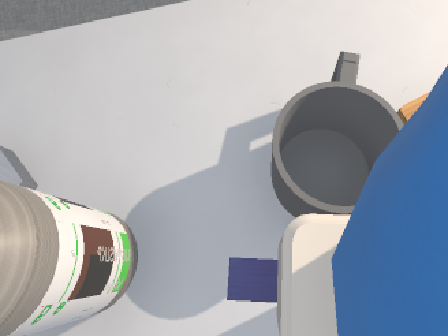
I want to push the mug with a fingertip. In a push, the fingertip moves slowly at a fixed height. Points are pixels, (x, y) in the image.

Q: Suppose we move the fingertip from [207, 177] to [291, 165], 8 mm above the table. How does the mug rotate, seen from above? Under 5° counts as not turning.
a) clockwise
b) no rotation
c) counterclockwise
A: b
